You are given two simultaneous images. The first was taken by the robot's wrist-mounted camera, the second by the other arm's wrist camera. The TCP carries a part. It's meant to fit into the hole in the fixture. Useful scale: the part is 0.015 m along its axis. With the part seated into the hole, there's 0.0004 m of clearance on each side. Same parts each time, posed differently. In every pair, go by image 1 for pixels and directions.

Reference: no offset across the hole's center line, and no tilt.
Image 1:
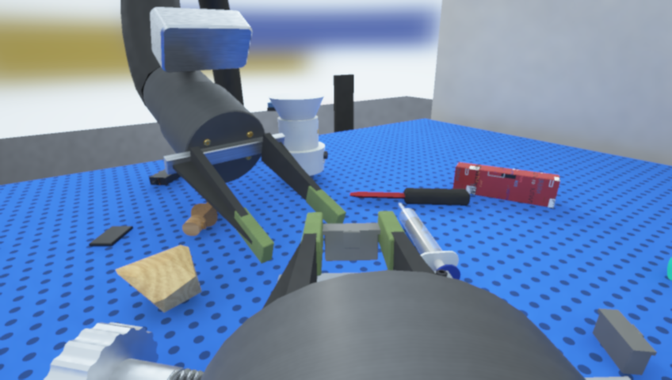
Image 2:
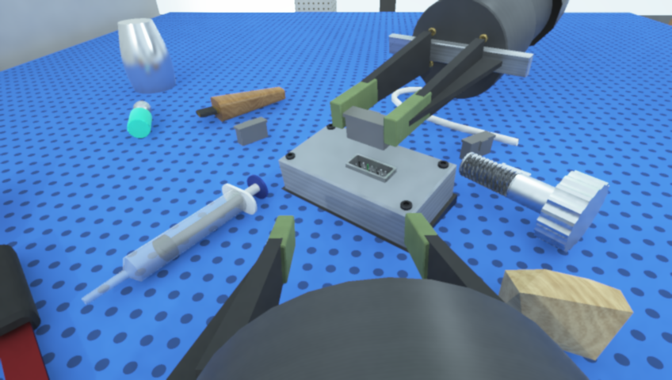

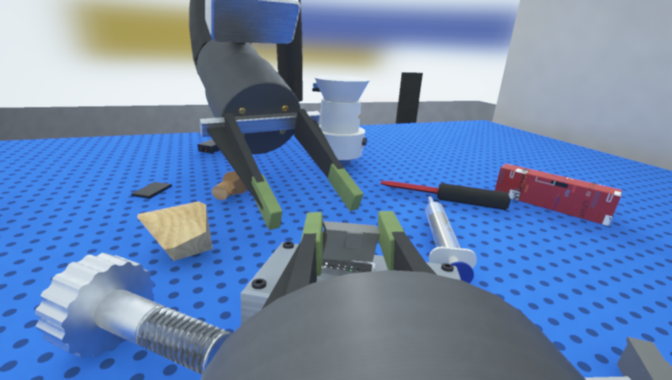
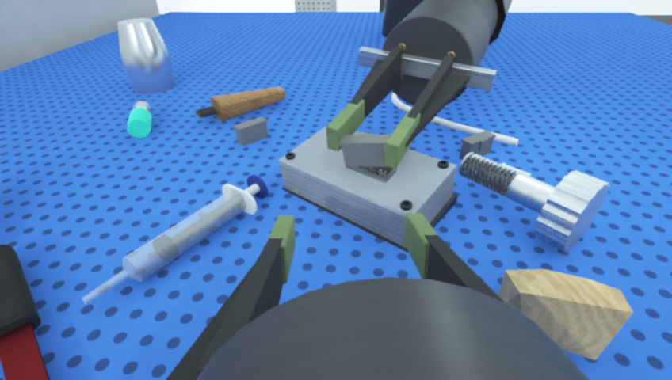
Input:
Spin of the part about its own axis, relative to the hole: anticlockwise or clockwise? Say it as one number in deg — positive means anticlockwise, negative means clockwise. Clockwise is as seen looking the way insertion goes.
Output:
+22

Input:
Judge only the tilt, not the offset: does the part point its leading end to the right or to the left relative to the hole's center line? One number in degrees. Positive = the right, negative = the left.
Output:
-6

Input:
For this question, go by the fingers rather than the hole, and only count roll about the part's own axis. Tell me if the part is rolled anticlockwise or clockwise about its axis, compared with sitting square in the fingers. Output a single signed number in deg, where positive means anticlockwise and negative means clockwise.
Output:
+11

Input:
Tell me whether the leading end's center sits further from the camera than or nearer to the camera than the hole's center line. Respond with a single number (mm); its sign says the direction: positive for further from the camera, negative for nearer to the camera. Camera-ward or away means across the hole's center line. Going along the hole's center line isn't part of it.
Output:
+2.0

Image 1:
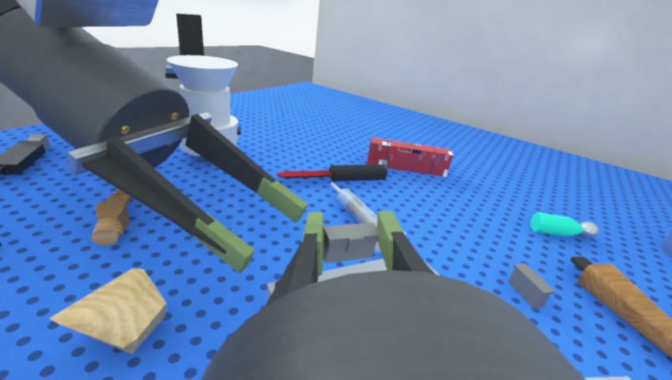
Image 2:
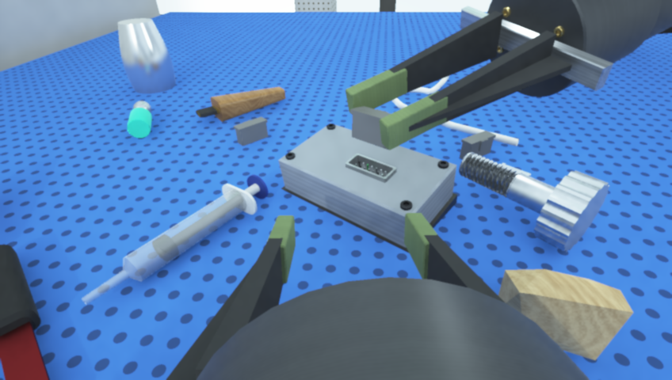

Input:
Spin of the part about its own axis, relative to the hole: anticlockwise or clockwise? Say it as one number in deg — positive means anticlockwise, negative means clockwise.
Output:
-4

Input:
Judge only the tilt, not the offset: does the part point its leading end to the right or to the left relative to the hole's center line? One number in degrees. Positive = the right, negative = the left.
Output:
-7

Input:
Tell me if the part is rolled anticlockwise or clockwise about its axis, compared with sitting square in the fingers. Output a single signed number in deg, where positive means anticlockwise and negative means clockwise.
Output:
+19

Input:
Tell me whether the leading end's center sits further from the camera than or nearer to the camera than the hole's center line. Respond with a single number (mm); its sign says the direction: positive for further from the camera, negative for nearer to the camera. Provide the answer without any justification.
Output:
-0.7

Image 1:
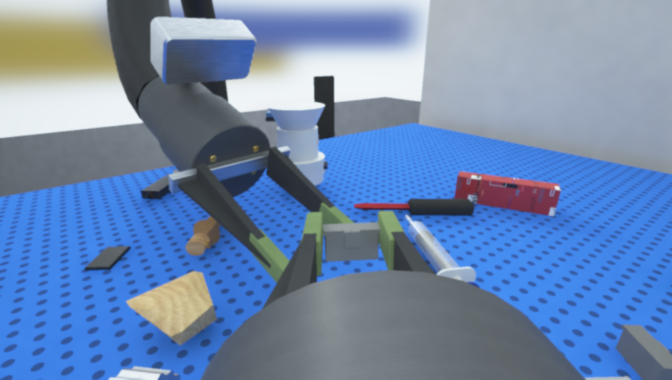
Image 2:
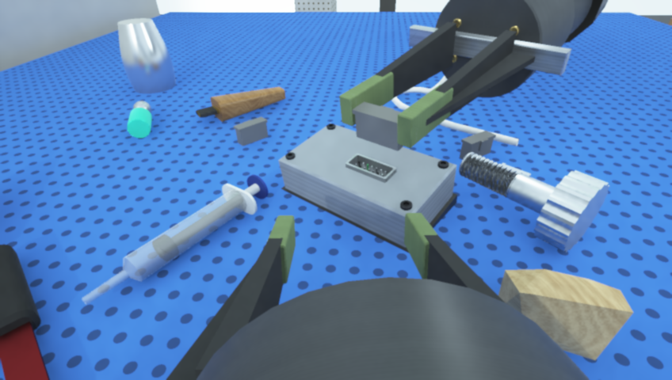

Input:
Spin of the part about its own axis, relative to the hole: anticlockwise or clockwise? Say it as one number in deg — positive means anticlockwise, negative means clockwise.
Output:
0

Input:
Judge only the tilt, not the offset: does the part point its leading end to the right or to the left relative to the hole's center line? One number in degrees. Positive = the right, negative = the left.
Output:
0

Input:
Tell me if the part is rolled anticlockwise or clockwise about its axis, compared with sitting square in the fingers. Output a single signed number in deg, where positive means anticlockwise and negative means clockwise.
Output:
+3

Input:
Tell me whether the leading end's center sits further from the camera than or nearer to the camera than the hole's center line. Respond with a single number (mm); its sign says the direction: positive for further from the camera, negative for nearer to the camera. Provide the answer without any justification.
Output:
+6.1
